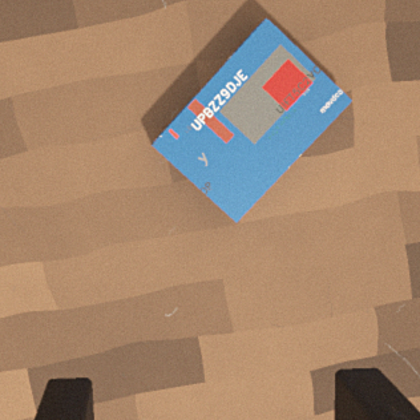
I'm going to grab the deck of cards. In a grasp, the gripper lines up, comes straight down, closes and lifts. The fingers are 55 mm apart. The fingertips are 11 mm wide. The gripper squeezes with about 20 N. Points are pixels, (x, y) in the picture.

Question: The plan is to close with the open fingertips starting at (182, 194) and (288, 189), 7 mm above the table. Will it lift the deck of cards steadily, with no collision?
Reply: No
